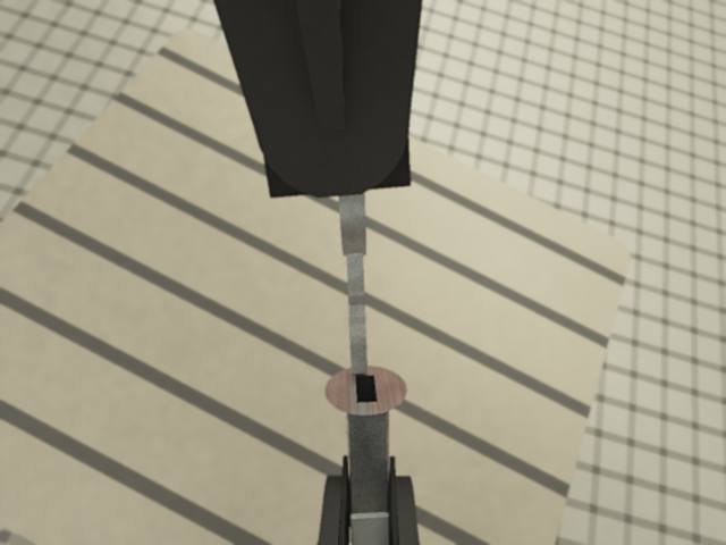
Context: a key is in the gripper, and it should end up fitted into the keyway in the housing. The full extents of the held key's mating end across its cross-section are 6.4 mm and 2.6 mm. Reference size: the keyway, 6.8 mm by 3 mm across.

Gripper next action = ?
Tilt the key's rear end 18 degrees closer to the camera, pivoting on its tip. Move the key 0.9 mm right and 3.9 mm closer to the camera. Then guide it straight in.

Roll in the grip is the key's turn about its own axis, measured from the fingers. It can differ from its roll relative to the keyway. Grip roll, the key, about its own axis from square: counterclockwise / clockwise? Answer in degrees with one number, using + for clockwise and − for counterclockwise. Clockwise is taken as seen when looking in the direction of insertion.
0
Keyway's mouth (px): [365, 388]
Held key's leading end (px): [359, 371]
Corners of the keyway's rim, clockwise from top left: [355, 376], [374, 375], [377, 402], [356, 403]
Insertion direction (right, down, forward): [0.02, 0.94, 0.35]
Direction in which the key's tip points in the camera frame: [0.04, 1.00, 0.05]

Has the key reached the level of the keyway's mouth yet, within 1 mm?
Yes
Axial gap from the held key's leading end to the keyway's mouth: 0.5 mm
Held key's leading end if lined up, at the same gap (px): [365, 385]
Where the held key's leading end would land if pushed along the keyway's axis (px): [359, 374]
